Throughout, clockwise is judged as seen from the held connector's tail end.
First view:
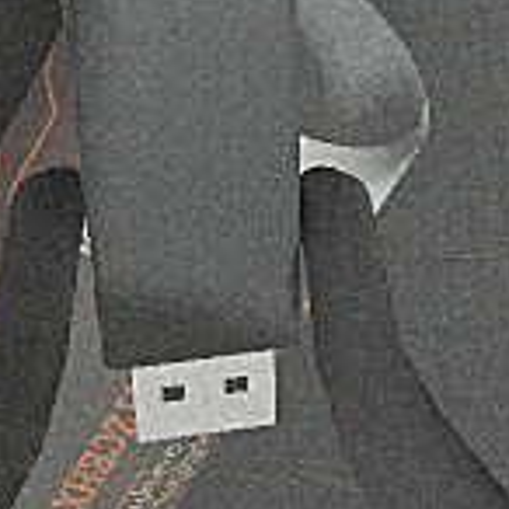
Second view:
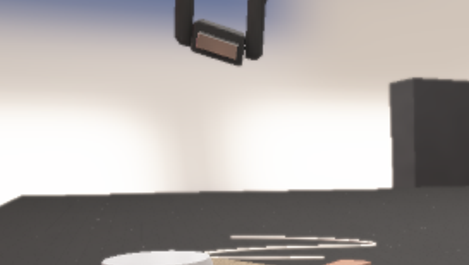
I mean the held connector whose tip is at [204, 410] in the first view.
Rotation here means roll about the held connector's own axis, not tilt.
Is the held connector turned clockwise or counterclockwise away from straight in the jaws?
Counterclockwise

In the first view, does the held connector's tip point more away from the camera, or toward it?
Away
